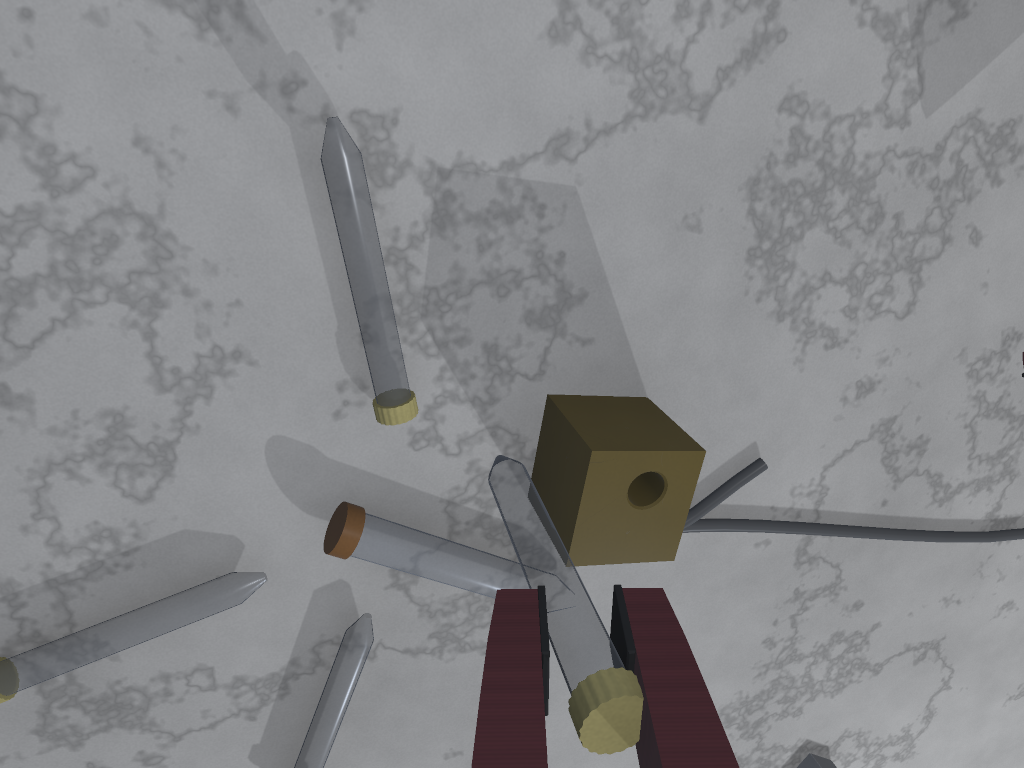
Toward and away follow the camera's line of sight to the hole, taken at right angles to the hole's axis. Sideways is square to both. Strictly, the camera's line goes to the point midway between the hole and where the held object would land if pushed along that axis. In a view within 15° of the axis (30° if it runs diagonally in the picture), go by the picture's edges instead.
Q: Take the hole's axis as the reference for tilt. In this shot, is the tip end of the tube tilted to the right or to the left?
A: It's tilted to the right.
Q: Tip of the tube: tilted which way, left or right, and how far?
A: 2° to the right
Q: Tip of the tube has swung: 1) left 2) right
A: 2
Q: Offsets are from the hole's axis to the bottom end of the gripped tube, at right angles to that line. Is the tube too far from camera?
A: No
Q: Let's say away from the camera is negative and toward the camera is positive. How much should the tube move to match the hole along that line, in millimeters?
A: -39 mm
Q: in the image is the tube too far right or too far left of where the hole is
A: too far left
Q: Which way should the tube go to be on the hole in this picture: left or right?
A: right
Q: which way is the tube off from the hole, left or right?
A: left
